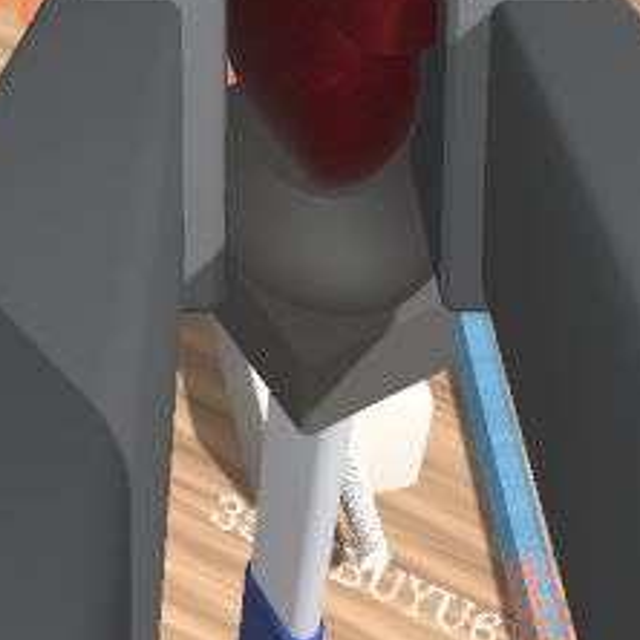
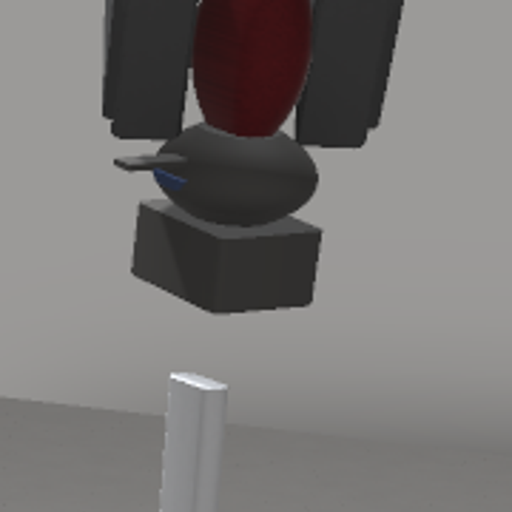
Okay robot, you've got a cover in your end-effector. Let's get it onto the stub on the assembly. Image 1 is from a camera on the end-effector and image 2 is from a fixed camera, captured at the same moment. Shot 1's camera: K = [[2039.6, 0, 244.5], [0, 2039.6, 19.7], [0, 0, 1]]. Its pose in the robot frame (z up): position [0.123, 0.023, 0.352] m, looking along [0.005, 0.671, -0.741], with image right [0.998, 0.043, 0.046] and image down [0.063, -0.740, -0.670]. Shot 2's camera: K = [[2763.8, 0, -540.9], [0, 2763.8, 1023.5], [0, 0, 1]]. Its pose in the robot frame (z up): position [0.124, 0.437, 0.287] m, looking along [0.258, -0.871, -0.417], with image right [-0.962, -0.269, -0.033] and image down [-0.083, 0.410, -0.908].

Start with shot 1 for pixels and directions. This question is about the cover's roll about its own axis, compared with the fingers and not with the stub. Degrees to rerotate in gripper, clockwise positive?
+30°
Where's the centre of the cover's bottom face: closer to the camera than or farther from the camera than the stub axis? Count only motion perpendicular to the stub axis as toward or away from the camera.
closer
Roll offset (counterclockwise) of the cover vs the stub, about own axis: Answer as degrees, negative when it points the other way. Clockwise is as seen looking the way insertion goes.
0
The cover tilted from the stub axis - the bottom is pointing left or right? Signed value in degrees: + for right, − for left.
3
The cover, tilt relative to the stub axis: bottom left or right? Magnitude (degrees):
right, 3 degrees
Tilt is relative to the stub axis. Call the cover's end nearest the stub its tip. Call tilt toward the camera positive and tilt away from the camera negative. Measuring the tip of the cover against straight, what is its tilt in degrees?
+4°
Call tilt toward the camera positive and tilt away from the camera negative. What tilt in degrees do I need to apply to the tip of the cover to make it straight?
-4°
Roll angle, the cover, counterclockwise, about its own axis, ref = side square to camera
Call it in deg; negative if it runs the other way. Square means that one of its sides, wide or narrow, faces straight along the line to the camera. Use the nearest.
33
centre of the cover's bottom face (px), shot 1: (310, 309)
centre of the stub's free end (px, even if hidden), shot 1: (321, 318)
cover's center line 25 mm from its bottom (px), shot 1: (319, 63)
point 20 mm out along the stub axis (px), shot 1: (342, 158)
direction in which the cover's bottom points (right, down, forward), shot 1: [0.00, 0.72, 0.69]
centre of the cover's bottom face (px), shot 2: (219, 289)
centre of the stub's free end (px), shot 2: (198, 381)
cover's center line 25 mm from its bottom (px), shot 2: (249, 60)
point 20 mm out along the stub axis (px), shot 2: (212, 198)
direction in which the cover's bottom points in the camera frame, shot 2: [0.01, 0.87, 0.49]
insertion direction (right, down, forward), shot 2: [0.03, 0.91, 0.42]
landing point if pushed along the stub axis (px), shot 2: (212, 371)
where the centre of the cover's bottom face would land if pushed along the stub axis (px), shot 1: (301, 378)
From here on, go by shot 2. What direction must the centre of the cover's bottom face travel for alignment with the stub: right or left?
left
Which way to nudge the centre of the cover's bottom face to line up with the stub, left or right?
left
